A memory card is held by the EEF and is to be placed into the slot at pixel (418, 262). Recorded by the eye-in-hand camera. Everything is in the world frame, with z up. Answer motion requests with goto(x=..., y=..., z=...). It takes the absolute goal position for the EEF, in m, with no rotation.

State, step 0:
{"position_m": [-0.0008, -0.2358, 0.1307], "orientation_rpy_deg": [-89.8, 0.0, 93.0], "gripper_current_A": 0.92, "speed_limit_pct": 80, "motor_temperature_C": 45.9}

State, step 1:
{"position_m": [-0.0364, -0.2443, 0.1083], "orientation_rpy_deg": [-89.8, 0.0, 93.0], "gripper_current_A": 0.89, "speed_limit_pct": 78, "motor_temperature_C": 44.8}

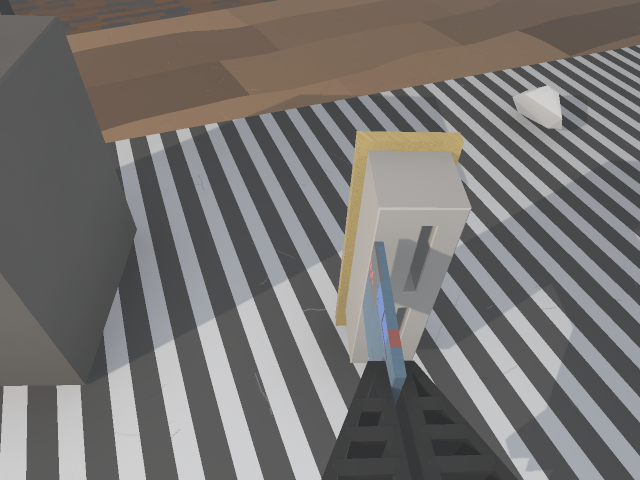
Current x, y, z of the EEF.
[-0.0364, -0.2443, 0.1083]
